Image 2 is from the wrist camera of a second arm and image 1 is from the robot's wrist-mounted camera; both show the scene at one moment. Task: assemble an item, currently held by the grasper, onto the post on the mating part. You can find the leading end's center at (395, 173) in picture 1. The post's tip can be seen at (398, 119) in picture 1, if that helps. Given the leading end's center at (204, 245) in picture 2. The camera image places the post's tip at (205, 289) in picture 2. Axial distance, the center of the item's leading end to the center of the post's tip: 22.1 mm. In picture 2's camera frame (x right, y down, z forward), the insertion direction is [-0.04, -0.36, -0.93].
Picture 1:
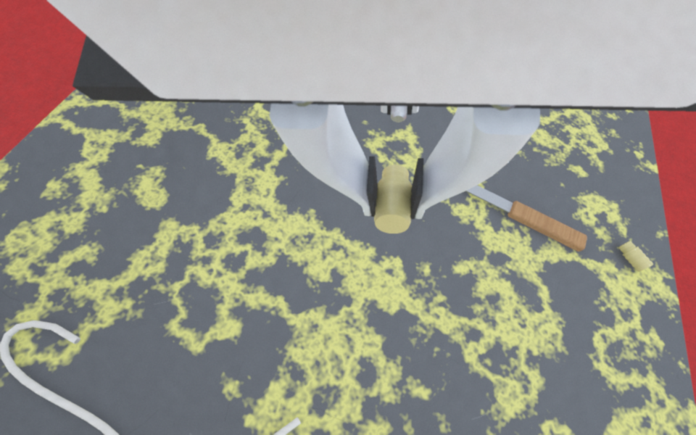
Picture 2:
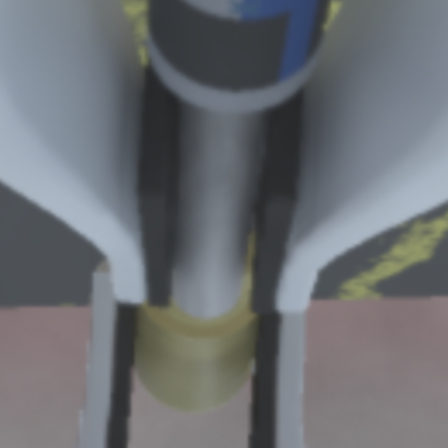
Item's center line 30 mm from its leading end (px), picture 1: (392, 223)
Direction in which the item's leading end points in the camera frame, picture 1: [0.13, -0.82, 0.56]
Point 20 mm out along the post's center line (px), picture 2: (198, 348)
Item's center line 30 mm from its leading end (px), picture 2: (191, 361)
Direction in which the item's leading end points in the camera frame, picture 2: [-0.01, -0.51, -0.86]
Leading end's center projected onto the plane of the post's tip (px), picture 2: (212, 170)
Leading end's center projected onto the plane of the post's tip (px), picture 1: (397, 137)
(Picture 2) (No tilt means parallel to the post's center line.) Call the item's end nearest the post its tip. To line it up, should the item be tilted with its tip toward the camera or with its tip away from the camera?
Tilt it 10° with its tip toward the camera.
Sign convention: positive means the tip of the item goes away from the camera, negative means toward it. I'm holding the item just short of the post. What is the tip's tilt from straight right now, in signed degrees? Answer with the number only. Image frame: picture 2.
10
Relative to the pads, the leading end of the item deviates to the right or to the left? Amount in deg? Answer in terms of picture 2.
0°
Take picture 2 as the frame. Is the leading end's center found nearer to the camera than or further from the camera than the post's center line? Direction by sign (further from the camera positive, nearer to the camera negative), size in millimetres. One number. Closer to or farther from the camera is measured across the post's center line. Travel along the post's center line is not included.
+14
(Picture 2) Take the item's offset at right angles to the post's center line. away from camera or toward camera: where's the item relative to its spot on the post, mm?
away from camera, 14 mm
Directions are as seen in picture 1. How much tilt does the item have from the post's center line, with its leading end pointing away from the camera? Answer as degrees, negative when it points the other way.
+10
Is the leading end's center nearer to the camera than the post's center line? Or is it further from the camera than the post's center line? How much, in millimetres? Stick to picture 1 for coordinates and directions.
Further, 14 mm
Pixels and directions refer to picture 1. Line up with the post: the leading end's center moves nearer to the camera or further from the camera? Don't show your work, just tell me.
Nearer
